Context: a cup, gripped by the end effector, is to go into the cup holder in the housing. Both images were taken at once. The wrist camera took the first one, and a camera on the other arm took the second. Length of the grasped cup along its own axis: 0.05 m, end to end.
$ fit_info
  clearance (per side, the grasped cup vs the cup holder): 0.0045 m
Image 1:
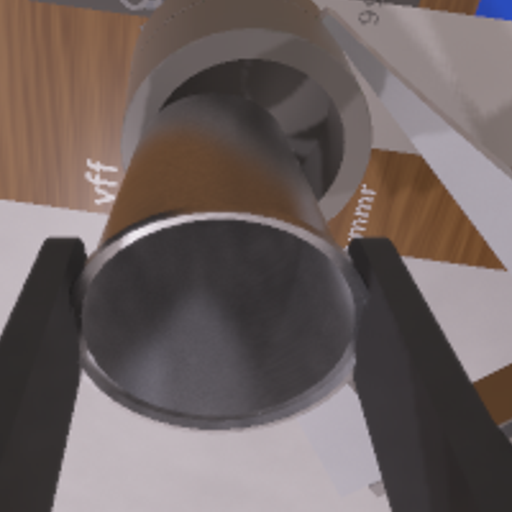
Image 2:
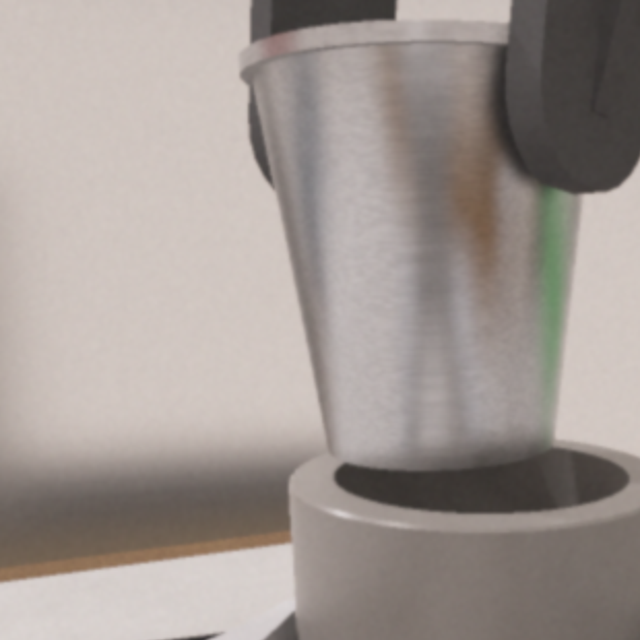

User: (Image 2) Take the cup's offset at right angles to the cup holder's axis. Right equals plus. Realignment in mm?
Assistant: 5.7 mm
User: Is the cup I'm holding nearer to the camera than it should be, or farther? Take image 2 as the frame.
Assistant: It's farther than it should be.
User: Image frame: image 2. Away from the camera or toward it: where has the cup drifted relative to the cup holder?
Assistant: Away from it
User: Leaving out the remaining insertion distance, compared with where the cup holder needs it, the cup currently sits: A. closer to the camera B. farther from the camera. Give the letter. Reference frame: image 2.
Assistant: B
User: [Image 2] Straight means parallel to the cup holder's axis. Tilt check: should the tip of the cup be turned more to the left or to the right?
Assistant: left
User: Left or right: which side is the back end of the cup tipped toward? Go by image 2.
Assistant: Left
